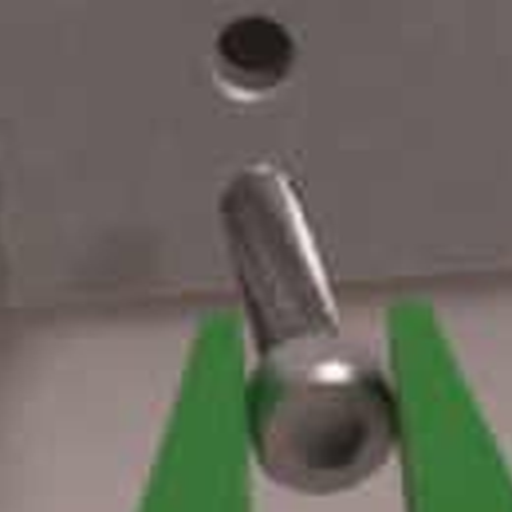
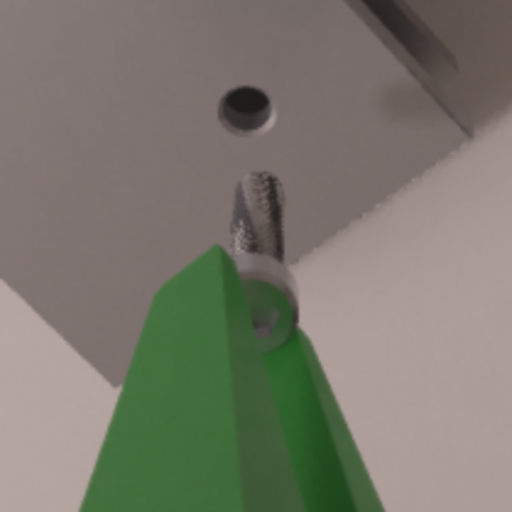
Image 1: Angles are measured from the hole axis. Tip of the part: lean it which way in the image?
Right
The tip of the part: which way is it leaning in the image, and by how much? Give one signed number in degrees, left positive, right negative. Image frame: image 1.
7°
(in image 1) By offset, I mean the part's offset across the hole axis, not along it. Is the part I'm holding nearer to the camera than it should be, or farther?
It's farther than it should be.
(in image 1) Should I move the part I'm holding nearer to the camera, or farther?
I should move it nearer.
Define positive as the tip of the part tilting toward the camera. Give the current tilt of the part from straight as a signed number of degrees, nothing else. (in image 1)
5
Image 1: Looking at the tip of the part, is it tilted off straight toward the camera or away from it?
Toward
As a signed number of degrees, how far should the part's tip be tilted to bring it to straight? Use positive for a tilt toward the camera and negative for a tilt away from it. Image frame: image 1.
-5°
